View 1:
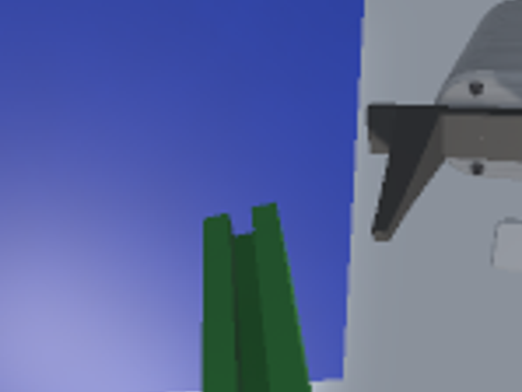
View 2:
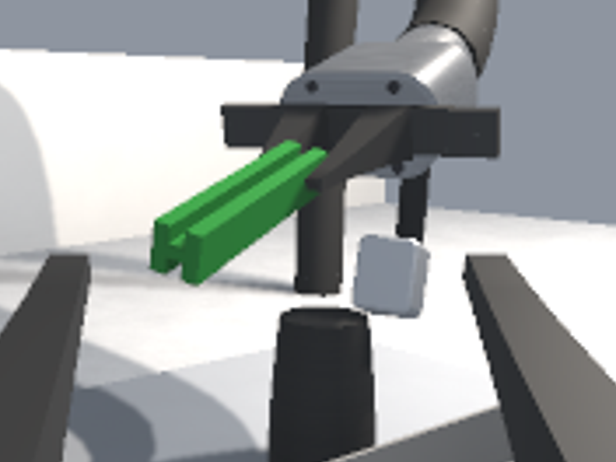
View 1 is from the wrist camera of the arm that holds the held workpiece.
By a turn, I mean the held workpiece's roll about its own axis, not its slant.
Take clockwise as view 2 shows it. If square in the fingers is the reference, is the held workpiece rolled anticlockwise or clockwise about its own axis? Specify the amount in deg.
clockwise, 14°

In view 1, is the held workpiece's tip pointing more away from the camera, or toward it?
away
